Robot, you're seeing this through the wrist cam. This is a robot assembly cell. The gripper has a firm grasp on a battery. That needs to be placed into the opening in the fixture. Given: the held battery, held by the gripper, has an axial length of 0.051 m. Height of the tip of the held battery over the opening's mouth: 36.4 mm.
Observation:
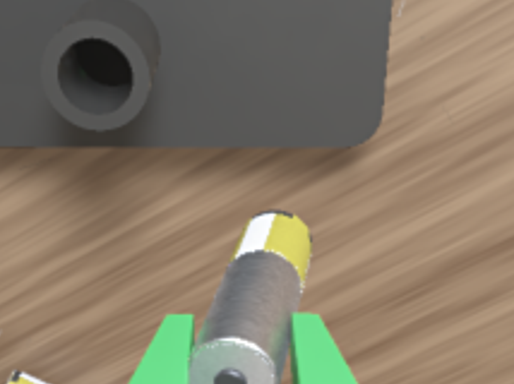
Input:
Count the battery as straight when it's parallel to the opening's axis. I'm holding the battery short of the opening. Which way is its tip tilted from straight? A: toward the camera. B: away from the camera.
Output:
A
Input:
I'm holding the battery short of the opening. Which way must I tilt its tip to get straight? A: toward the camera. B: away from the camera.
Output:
B
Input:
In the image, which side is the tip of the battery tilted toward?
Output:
Right
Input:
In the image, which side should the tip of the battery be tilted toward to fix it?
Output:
Left
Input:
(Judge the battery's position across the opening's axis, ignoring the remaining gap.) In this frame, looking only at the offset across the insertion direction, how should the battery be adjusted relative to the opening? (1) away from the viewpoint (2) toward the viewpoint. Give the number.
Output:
2
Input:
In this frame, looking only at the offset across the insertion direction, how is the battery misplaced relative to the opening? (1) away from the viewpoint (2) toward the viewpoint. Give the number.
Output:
1
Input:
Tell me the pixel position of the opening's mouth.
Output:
(95, 77)
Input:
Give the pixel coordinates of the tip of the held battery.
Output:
(276, 243)
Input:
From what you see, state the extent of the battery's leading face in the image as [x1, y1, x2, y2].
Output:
[240, 209, 312, 276]
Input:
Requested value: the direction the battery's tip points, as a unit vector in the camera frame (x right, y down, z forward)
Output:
[0.16, -0.52, 0.84]
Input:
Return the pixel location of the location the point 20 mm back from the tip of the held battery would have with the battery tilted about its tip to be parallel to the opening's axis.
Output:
(280, 290)
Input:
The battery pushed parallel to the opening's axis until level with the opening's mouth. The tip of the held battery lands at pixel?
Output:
(270, 178)
